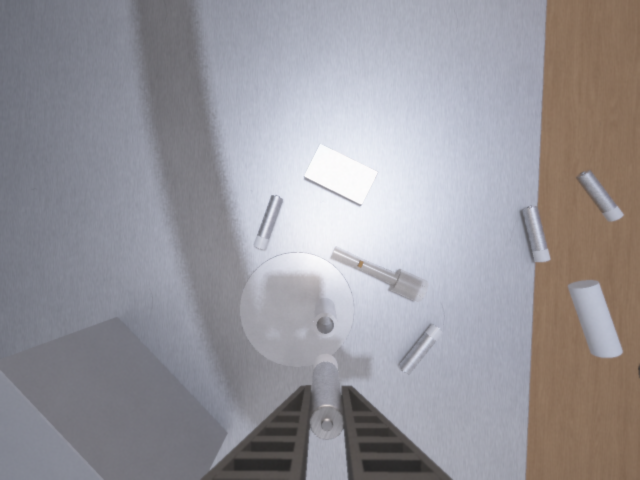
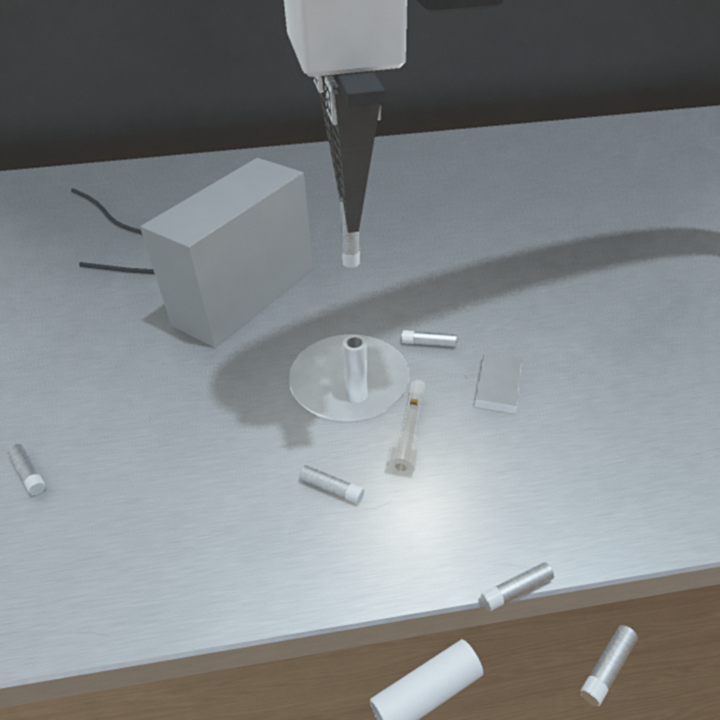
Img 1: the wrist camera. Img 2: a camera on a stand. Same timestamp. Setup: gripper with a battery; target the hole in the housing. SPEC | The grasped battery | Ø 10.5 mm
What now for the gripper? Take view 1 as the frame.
It's lined up and straight, so guide it straight in.
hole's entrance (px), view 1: [325, 325]
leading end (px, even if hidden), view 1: [325, 365]
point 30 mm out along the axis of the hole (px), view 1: [325, 339]
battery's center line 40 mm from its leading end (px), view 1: [326, 415]
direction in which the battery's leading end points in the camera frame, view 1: [0.01, 0.00, 1.00]
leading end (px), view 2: [351, 263]
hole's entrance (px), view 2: [354, 342]
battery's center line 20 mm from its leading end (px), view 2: [350, 235]
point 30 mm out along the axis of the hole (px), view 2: [353, 309]
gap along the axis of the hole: 66.7 mm
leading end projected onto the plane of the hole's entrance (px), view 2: [354, 342]
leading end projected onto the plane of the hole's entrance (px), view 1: [325, 324]
